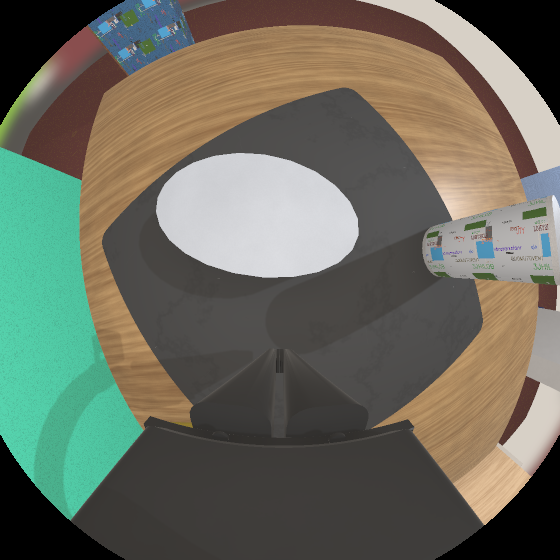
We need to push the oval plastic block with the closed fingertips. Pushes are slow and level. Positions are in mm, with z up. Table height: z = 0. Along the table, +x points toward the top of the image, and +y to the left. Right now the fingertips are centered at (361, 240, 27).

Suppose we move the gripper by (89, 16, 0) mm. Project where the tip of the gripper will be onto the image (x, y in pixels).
(255, 226)

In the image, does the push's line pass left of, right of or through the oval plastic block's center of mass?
Through it

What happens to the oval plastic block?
It slides along with almost no turn.
